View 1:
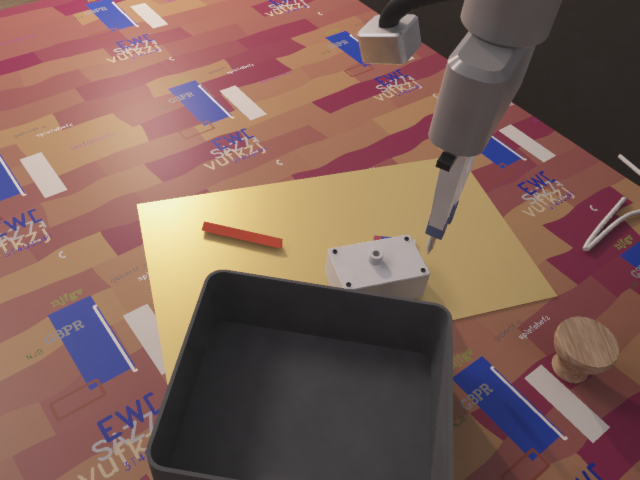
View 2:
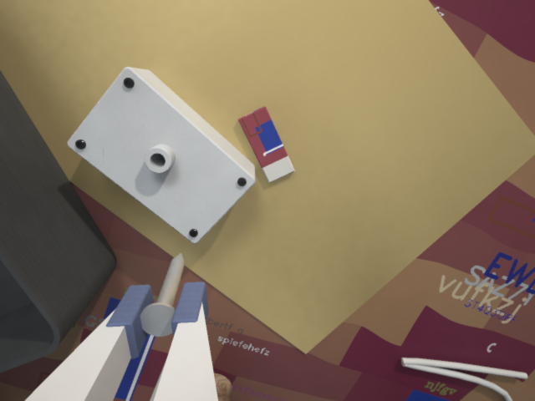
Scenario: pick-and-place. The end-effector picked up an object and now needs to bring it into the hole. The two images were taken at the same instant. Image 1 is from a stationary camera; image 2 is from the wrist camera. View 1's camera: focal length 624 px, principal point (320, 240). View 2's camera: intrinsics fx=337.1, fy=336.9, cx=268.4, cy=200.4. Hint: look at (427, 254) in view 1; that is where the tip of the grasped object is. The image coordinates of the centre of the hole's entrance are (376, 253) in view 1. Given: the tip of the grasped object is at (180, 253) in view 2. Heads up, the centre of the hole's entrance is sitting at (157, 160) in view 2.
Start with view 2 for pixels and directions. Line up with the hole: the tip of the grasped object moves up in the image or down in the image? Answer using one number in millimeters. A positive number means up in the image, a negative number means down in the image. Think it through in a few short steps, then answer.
Tip at (180, 253), hole at (157, 160)
Gap along the axis ≈ 14.7 mm
Pushed straight in, it lands at (186, 239)
Its miss has a component of 79.9 px down in the image
Scale that way ≈ 2.0 px/mm
Offset = 79.9 / 2.0 = 40.0 mm
=> +40.0
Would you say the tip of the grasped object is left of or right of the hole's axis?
Right
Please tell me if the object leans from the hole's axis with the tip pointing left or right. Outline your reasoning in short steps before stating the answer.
Tip at (180, 253)
30 mm back along its center line: (168, 291)
If it were straight, that would be at (164, 292)
The difference has a component of 3.8 px right
At about 2.74 px/mm, that's 3.8 / 2.74 = 1.4 mm
Its back end leans asin(1.4 / 30) = 3° that way, so its tip points left
=> Left
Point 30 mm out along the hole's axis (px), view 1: (381, 229)
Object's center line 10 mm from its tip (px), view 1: (430, 245)
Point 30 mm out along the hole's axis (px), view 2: (136, 177)
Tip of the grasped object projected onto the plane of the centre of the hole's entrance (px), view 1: (424, 265)
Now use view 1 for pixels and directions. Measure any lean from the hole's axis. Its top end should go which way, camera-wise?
Toward the camera.
